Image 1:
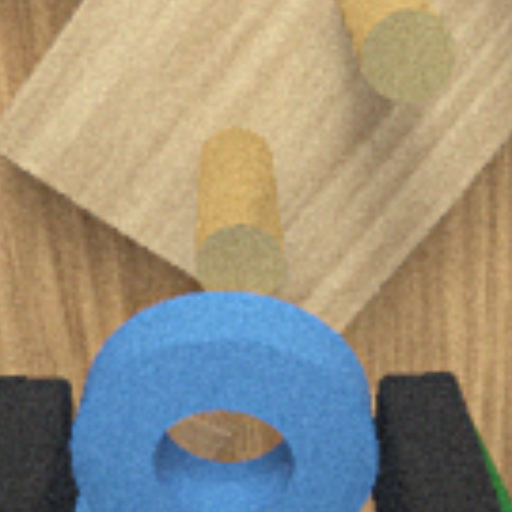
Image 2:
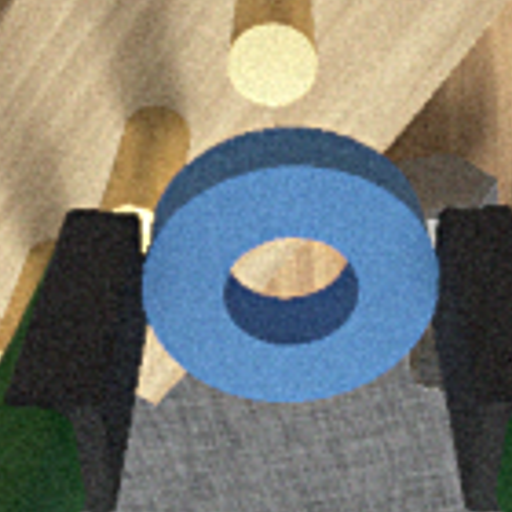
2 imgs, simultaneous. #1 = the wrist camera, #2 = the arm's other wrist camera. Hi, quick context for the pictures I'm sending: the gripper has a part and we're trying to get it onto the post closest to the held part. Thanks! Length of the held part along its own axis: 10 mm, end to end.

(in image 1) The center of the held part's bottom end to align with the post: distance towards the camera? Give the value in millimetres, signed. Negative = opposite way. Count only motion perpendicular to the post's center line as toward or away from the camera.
-4.7
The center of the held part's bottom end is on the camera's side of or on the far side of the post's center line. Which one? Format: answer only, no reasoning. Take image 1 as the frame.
Camera's side
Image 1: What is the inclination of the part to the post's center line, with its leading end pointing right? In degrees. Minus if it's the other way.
+3
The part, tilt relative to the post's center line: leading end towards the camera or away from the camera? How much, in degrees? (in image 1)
0°
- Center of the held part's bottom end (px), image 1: [226, 412]
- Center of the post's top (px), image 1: [240, 264]
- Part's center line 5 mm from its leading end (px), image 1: [225, 439]
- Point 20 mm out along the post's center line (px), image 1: [242, 336]
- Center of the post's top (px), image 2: [272, 65]
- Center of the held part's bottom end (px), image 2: [287, 247]
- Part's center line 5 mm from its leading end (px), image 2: [289, 270]
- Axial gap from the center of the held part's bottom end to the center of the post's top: 43.5 mm
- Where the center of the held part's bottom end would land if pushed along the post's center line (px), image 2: [286, 92]
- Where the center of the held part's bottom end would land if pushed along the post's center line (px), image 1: [225, 238]
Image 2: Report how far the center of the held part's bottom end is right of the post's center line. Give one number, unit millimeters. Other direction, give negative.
+2.3
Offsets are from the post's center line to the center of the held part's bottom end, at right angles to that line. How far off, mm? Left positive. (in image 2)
-2.3 mm
